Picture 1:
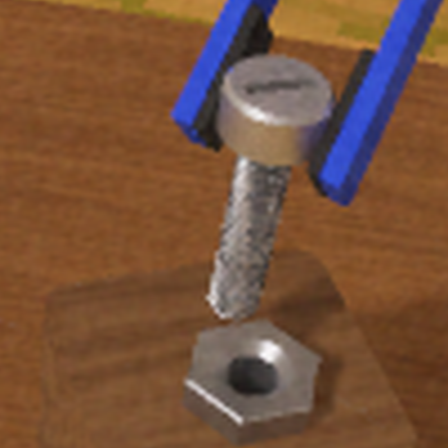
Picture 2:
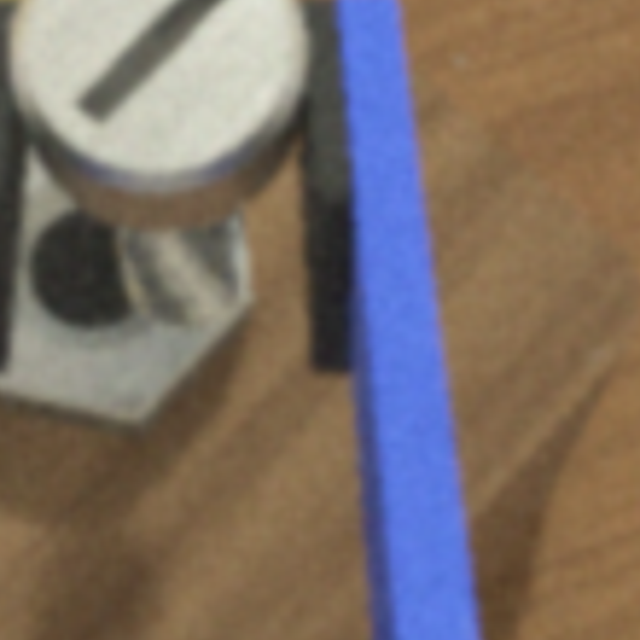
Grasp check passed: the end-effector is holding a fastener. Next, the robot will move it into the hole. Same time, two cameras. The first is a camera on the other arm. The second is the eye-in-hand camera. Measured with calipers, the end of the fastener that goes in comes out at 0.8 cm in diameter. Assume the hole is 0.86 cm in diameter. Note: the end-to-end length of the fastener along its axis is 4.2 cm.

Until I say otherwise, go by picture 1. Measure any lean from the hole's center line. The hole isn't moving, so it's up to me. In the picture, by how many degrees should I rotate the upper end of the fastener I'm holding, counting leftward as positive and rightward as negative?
2°
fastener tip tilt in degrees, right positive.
-2
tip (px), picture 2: x=185, y=272
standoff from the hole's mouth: 8.1 mm
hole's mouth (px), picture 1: x=254, y=367
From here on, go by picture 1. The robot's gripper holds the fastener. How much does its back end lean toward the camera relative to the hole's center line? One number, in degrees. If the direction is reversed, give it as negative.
1
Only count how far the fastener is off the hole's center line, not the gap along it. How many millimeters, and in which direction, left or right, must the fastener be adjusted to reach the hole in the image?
5.1 mm, right
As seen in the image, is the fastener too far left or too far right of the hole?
Too far left
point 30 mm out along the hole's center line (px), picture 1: x=284, y=224
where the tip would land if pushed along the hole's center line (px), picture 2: x=186, y=305
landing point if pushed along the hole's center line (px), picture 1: x=226, y=338
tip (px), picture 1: x=233, y=302
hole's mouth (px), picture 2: x=89, y=259
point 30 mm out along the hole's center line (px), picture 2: x=71, y=114
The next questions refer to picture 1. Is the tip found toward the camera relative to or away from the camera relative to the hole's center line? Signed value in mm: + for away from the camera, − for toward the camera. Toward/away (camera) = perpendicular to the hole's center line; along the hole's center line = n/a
5.1
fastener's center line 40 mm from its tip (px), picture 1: x=278, y=96
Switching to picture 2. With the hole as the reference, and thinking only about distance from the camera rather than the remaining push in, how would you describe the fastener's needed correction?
Further from the camera
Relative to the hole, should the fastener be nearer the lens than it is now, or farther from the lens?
Farther
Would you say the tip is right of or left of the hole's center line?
right
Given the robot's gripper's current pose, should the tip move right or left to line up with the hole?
left
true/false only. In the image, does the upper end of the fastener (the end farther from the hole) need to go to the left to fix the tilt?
false
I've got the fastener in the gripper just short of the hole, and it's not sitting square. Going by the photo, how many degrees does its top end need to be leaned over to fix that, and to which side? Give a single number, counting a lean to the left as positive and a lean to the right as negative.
-2°
